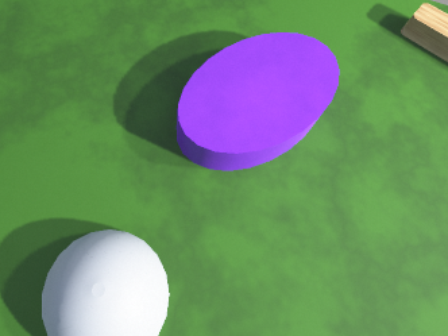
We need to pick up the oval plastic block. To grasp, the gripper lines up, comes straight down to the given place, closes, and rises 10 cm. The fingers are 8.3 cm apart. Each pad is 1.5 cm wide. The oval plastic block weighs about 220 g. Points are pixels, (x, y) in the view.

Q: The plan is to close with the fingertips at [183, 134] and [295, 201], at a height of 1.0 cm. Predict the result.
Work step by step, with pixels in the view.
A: Way in: a finger hits the oval plastic block at [181, 126].
Answer: A finger hits the oval plastic block on the way in.
